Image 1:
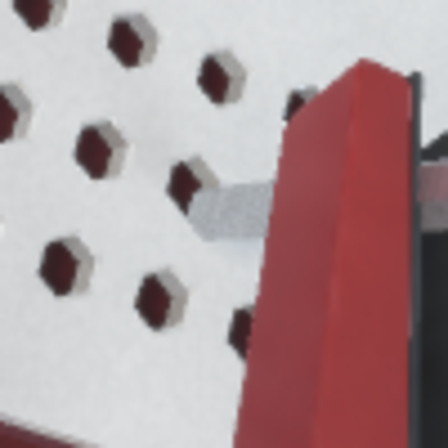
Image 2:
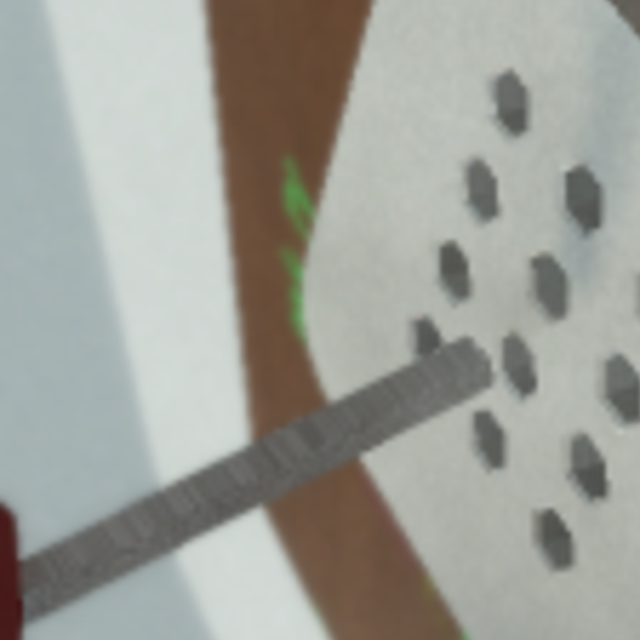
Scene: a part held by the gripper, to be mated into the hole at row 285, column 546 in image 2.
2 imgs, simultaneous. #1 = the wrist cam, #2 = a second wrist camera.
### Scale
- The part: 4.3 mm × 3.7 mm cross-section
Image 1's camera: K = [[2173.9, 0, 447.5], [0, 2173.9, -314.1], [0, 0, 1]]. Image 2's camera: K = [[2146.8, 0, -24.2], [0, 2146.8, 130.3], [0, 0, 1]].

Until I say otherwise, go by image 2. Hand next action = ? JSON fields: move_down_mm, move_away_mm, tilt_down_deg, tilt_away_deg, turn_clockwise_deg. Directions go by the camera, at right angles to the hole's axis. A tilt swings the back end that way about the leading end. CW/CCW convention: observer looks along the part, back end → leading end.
{"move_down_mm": -3.7, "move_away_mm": 0.9, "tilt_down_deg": -11, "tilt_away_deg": -3, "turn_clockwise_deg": 0}
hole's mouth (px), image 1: (195, 185)
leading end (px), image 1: (211, 213)
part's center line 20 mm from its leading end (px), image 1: (300, 206)
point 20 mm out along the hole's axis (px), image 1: (325, 152)
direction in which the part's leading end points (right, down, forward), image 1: [-0.40, 0.24, 0.88]
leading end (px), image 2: (477, 361)
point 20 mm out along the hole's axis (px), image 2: (280, 351)
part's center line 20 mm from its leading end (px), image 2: (219, 492)
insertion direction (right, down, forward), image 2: [0.94, -0.19, 0.29]
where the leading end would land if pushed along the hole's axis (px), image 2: (568, 338)
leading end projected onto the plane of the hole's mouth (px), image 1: (168, 223)
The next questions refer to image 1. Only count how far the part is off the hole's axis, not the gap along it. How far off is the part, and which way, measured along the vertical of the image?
2 mm toward the bottom
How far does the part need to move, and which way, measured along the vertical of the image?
2 mm toward the top
